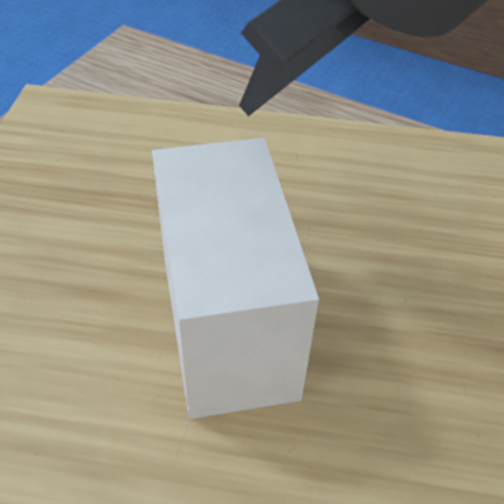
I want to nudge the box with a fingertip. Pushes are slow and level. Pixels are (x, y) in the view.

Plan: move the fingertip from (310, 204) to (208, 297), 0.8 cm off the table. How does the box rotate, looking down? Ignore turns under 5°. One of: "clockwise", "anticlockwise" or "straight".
anticlockwise
